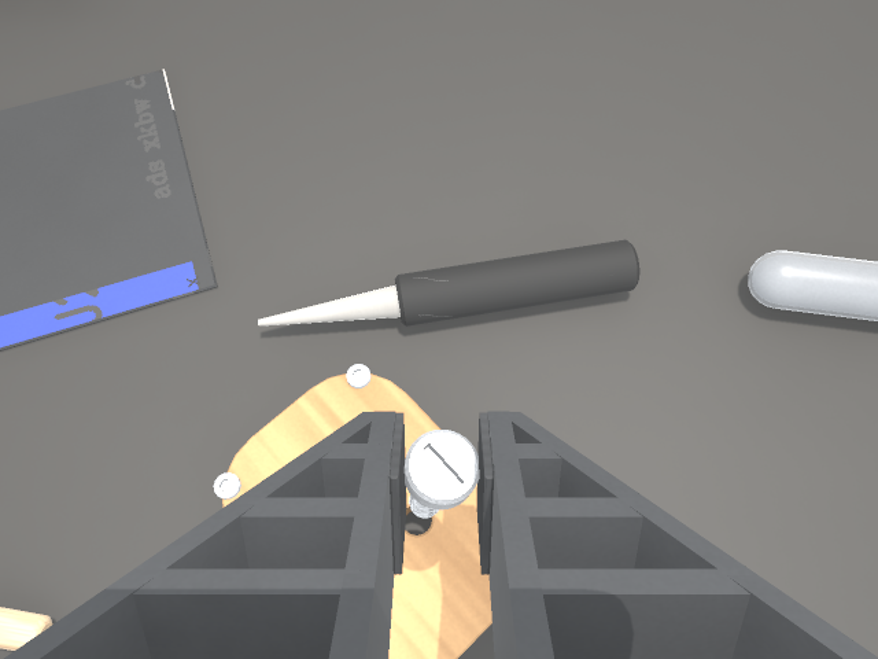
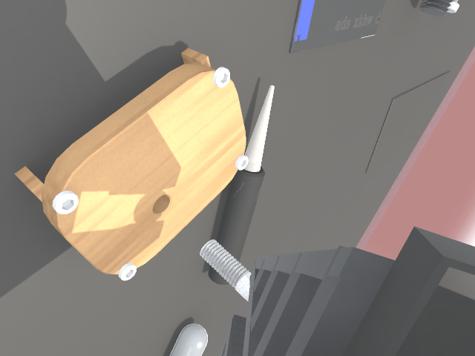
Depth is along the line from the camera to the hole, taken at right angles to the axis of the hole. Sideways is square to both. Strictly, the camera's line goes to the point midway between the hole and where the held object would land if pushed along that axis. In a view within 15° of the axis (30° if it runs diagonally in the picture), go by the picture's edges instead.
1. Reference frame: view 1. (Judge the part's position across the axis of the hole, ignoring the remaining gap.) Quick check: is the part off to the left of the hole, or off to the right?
It's off to the right.
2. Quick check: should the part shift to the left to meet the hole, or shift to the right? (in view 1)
It should shift to the left.
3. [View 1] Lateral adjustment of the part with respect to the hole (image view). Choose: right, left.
Left
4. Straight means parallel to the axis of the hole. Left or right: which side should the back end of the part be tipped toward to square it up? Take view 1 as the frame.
Left
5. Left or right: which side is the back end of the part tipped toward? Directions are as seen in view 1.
Right
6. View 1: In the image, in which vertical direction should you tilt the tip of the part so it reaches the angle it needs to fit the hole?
Up
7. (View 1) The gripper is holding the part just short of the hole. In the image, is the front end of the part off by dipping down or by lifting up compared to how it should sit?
down
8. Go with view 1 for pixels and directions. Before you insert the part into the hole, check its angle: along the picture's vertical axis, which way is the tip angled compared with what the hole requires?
Down
